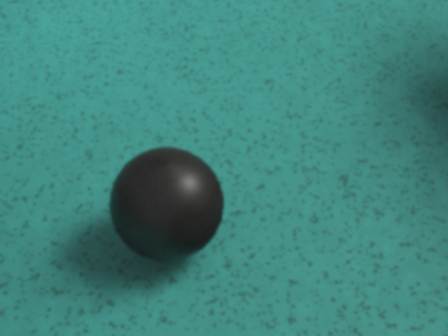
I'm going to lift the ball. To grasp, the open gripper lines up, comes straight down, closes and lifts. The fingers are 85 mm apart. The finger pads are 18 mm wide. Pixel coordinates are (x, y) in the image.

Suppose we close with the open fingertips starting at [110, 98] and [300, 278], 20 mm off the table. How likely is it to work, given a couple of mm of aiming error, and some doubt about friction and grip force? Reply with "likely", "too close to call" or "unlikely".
too close to call
